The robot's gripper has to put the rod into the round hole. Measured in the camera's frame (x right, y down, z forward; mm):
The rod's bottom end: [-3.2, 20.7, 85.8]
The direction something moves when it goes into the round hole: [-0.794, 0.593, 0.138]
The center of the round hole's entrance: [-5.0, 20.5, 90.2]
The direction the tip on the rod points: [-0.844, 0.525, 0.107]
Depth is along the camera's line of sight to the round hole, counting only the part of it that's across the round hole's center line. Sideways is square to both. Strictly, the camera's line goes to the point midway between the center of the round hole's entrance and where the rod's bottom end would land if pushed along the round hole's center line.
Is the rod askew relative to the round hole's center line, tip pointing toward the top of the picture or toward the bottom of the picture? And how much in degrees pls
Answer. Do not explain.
up, 4.5°
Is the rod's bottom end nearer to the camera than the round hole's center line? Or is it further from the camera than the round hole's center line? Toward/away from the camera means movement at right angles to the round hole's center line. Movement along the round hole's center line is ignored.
nearer
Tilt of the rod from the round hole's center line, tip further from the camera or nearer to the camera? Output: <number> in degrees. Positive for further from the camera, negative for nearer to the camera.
-2.5
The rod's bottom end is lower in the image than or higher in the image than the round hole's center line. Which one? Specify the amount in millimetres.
lower, 1.9 mm
